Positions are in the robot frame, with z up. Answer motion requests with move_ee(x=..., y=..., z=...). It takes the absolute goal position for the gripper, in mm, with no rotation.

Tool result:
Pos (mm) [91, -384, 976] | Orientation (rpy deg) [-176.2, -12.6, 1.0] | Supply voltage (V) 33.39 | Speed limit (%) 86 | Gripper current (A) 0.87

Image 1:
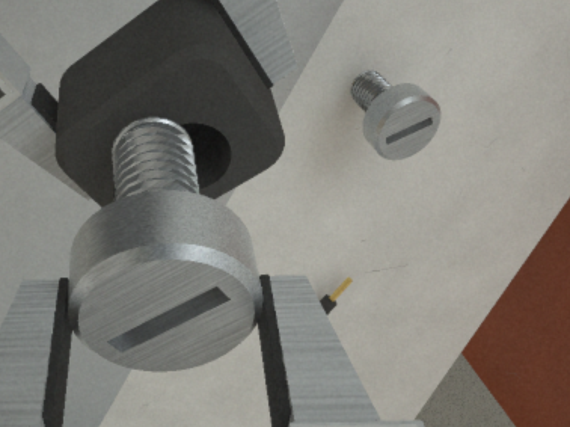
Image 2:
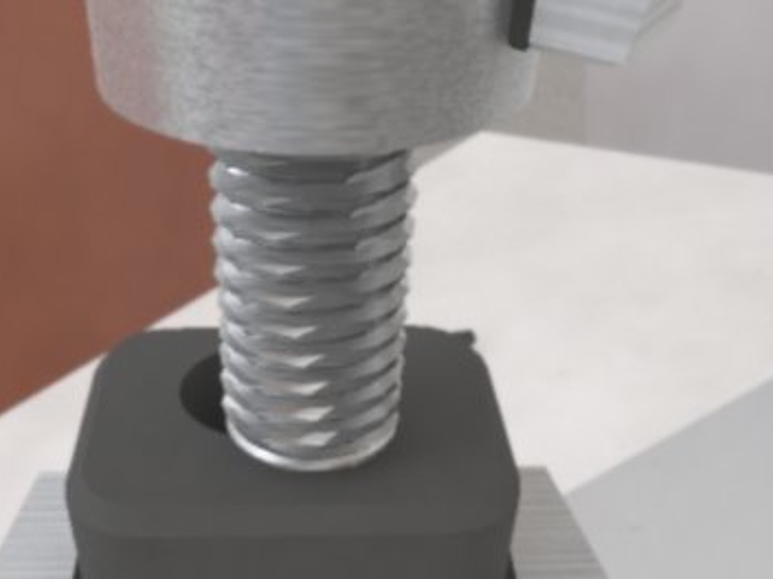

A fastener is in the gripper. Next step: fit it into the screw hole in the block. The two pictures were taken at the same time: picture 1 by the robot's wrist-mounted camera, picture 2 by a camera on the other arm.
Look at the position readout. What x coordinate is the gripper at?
91
